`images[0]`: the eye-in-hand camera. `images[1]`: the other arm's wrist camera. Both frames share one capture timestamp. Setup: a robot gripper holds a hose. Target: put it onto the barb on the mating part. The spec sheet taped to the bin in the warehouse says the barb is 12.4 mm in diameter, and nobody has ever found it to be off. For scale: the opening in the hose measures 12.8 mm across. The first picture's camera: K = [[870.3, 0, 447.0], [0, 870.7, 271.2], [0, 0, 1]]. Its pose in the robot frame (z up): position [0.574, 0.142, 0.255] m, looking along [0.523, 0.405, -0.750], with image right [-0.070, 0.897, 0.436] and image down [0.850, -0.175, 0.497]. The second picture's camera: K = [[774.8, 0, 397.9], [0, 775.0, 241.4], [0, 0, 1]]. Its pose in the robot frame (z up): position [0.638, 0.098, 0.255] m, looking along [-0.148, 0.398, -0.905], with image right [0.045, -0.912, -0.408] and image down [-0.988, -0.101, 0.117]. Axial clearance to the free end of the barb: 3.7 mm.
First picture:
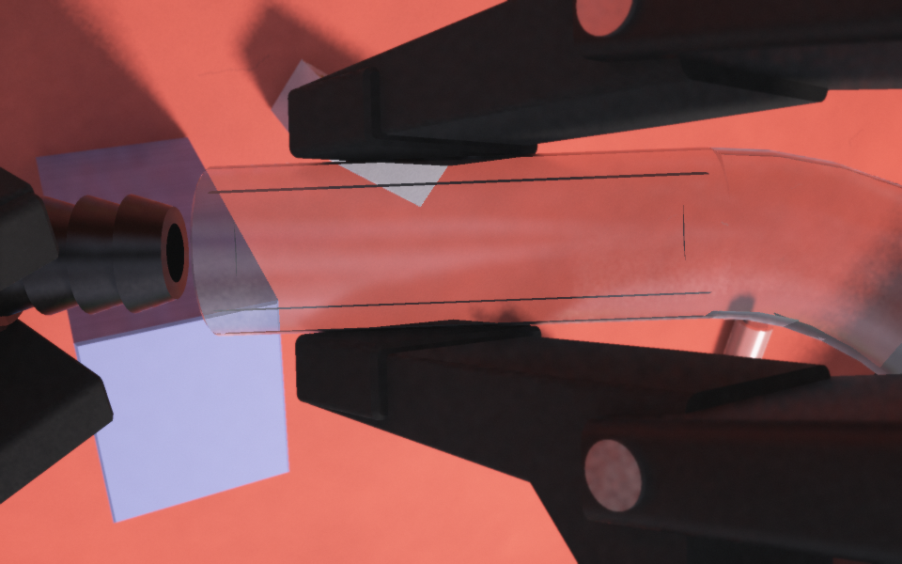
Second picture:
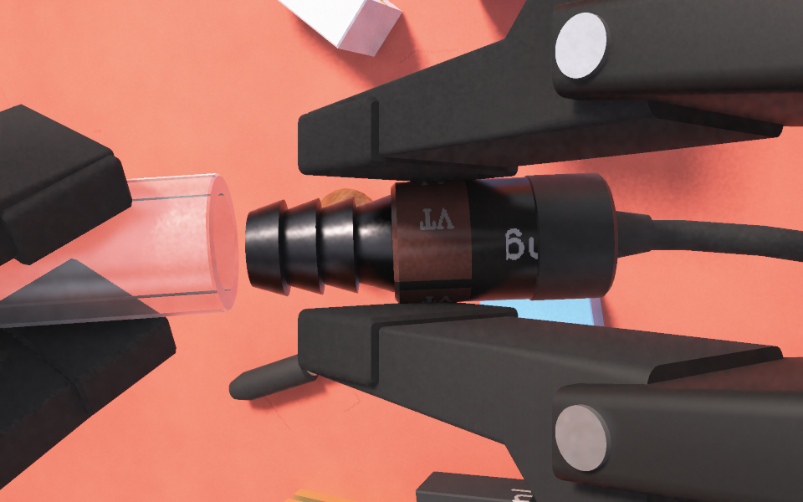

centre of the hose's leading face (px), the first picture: [215, 251]
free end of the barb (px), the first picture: [175, 252]
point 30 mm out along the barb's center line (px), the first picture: [463, 246]
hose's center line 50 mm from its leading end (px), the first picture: [688, 233]
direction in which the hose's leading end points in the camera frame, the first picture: [-1.00, 0.04, 0.01]
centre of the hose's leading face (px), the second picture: [225, 242]
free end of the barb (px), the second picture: [252, 249]
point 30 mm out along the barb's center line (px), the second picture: [16, 258]
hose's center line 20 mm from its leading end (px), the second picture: [69, 253]
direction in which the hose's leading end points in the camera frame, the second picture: [1.00, -0.07, 0.01]
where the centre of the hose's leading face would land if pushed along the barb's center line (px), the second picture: [254, 241]
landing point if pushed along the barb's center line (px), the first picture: [180, 252]

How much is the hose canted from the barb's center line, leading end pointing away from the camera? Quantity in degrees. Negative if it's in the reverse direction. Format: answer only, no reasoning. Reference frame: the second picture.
1

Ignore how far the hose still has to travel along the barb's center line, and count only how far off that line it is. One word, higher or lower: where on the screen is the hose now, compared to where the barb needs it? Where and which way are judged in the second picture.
higher

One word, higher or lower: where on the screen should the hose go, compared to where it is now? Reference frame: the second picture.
lower

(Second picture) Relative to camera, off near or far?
Far

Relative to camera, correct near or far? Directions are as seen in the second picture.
Near

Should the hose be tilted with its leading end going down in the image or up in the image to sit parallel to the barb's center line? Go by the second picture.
down

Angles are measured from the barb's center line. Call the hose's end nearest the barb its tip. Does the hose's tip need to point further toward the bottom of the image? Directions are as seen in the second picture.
Yes
